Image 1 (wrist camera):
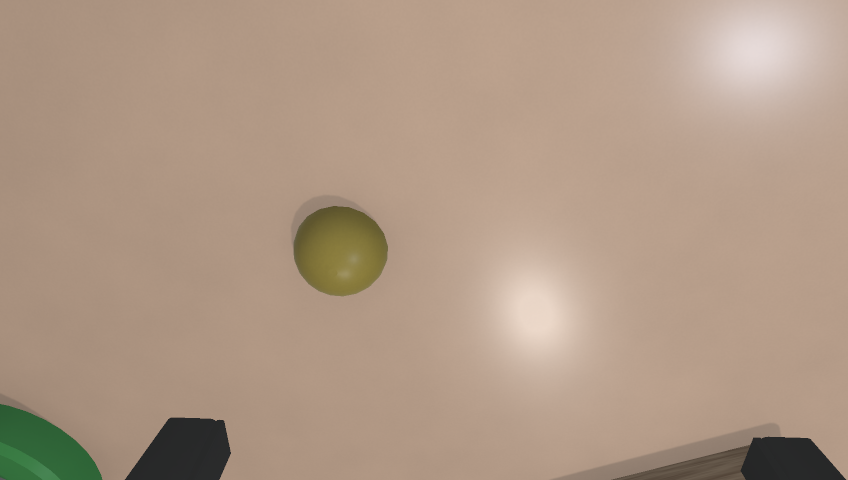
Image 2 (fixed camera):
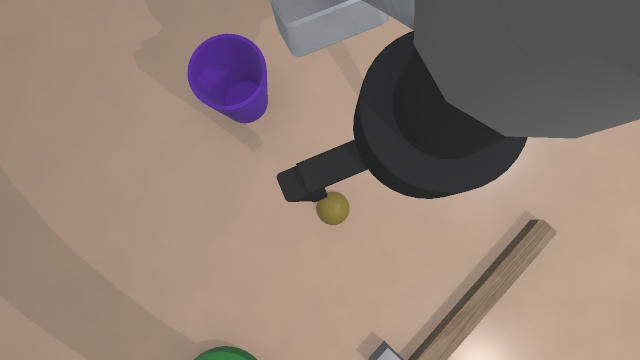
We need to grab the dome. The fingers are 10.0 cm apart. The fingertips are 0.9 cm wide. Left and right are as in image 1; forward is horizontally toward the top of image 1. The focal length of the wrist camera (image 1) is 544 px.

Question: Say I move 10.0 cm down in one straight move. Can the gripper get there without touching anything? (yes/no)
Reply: no

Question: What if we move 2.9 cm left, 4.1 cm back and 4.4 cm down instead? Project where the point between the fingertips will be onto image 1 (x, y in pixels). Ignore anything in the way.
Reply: [372, 427]

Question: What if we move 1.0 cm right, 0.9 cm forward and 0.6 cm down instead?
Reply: [536, 387]

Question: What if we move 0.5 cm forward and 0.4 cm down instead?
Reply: [483, 413]

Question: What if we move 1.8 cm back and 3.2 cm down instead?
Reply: [472, 399]
